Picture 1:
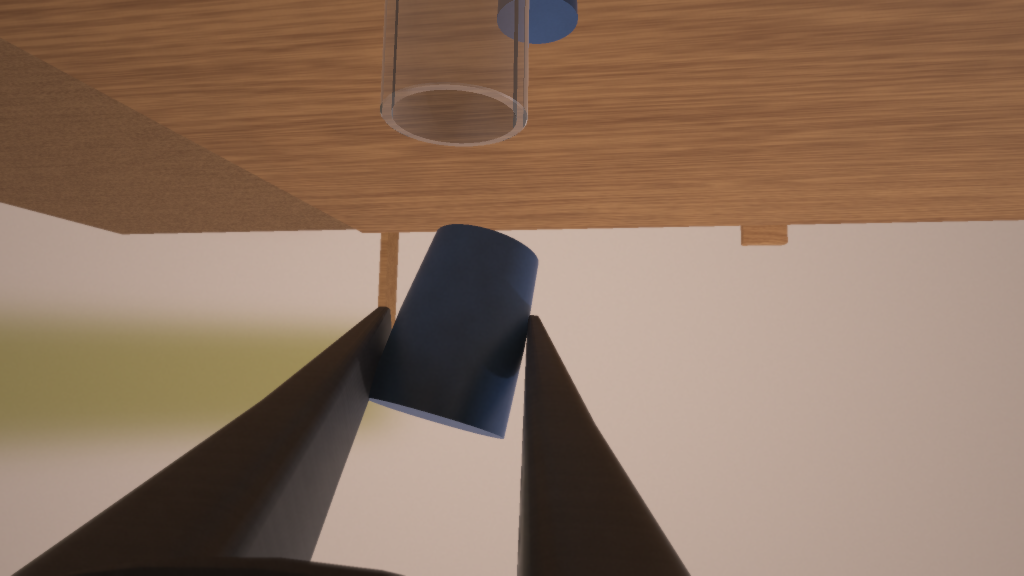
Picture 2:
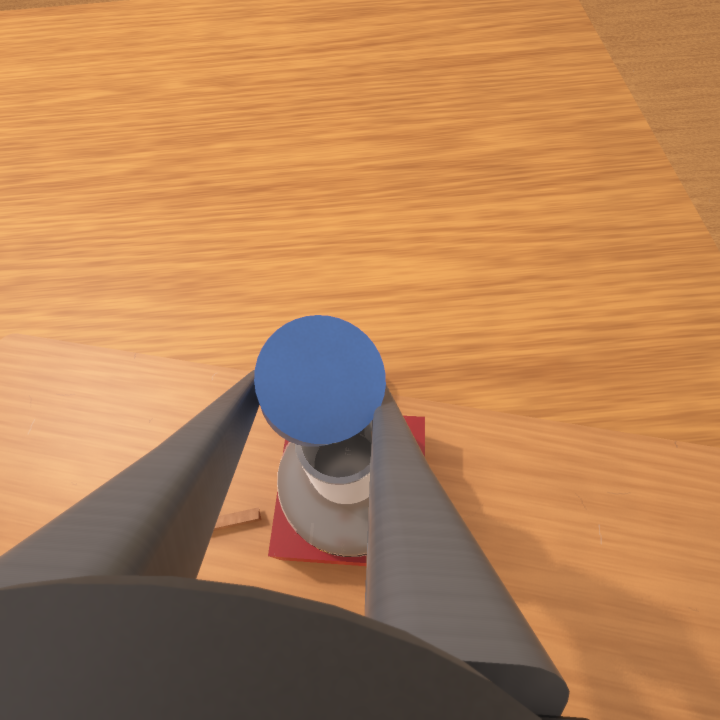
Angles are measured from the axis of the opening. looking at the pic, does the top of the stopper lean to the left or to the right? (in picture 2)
right
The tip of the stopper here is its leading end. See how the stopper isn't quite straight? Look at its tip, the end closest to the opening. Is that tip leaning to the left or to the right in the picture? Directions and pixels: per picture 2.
Left
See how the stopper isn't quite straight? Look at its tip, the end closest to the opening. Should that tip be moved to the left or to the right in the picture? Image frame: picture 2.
Right
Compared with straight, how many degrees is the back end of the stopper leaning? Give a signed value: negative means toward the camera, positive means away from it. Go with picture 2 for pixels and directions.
-16°
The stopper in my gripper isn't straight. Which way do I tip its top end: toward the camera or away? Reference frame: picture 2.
Away from the camera.
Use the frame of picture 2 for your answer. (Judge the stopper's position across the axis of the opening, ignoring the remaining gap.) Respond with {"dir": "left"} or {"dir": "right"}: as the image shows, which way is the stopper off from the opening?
{"dir": "left"}
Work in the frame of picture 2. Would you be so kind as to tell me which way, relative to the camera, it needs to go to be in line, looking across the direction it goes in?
Toward the camera
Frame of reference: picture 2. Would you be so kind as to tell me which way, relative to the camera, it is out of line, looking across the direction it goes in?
Away from the camera
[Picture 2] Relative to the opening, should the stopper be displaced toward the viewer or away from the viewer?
Toward the viewer
